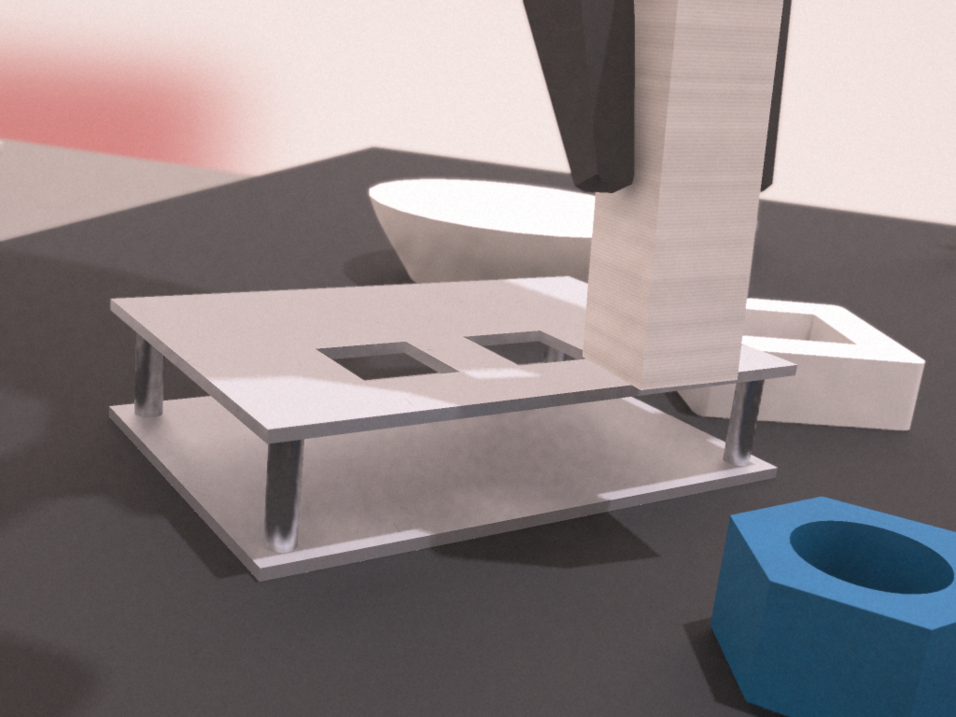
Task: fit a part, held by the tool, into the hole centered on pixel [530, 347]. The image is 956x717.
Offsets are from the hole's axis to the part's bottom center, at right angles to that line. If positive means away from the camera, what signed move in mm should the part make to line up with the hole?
+26 mm
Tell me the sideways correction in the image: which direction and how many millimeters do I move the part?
Left, 21 mm
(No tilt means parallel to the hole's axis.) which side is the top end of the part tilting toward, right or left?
left
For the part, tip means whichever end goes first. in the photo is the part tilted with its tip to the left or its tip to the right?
right
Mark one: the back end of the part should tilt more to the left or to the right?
right
